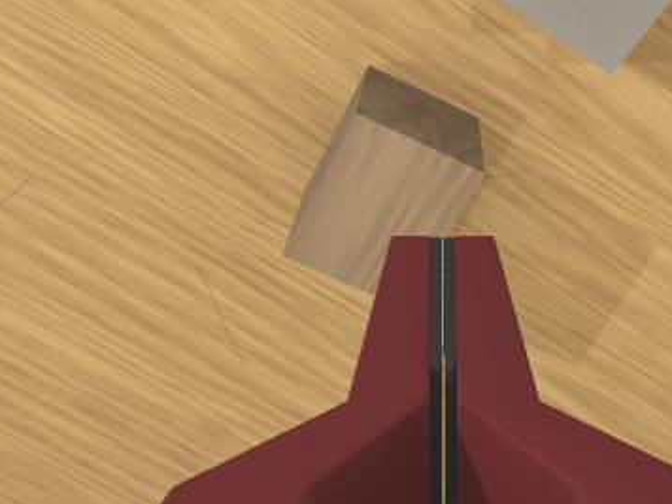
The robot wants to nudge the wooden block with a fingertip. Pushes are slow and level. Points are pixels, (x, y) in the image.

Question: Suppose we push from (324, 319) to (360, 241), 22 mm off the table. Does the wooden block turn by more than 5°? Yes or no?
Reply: No
